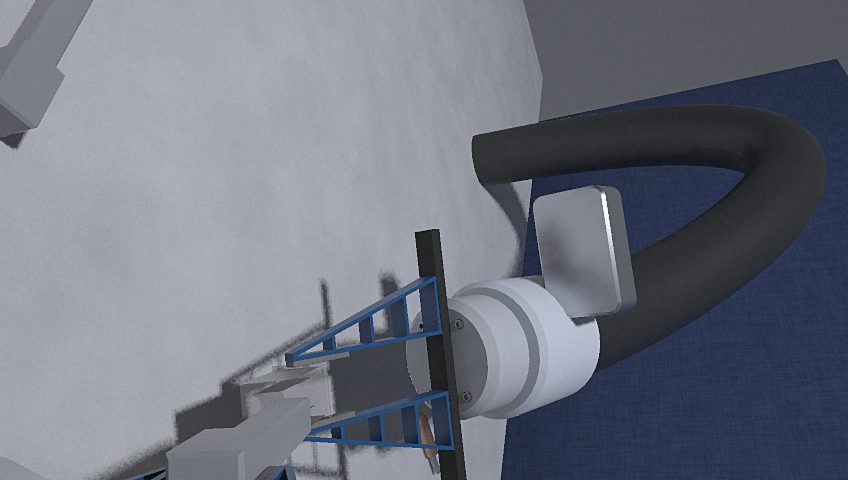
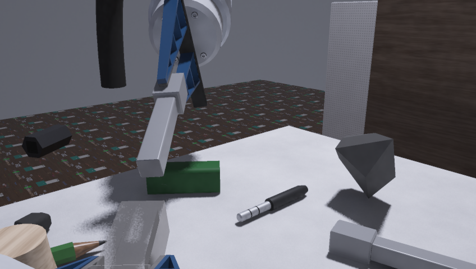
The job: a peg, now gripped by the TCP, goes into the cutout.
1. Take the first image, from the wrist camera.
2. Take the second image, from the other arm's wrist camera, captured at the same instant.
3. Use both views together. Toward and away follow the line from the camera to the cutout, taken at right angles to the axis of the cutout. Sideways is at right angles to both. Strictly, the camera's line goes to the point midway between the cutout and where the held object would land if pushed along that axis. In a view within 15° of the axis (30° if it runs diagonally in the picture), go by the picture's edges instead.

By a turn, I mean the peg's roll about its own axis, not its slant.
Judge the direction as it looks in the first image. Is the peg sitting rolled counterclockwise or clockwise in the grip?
counterclockwise
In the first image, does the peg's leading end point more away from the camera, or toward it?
away
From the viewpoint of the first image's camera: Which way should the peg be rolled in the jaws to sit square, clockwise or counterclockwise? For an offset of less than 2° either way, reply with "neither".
clockwise
